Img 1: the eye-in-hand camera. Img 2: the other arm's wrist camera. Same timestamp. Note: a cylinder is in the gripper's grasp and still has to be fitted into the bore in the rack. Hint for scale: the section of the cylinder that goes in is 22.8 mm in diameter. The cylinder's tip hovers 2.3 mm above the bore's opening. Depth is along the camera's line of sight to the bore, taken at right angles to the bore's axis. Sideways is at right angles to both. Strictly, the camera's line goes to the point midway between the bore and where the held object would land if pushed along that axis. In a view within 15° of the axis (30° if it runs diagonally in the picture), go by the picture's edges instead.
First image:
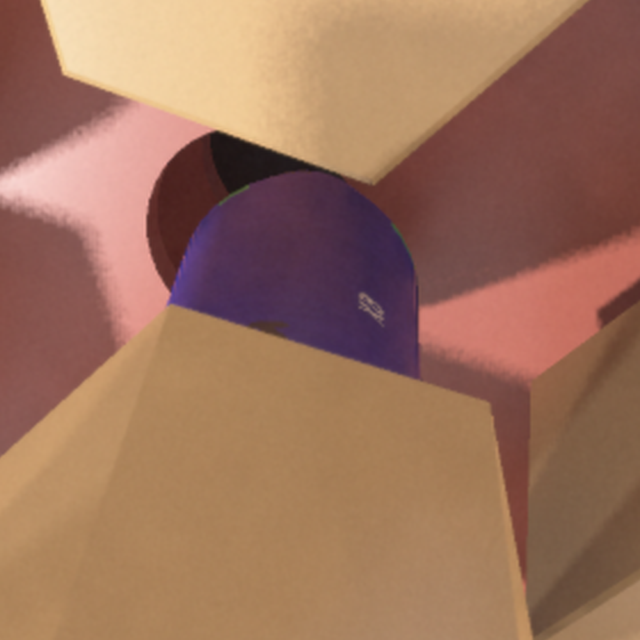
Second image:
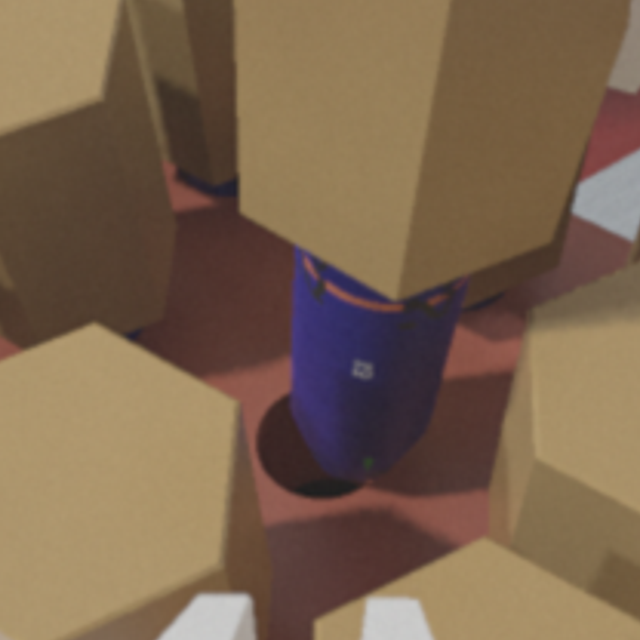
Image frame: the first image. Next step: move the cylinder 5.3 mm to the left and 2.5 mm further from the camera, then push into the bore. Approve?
No. Swing the cylinder's tail end 4° to the left and 2° further from the camera, pivoting on its leading end. Then make that move, and slide it straight in.
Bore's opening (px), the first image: [254, 236]
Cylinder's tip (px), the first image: [306, 246]
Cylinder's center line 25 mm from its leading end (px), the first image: [291, 341]
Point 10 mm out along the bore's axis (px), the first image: [237, 270]
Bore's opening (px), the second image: [322, 440]
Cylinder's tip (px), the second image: [355, 440]
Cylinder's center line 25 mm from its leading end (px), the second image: [368, 358]
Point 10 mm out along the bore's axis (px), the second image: [320, 409]
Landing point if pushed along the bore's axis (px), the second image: [355, 447]
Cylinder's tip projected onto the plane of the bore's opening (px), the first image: [309, 238]

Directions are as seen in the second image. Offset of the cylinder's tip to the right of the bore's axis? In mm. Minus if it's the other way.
5.6
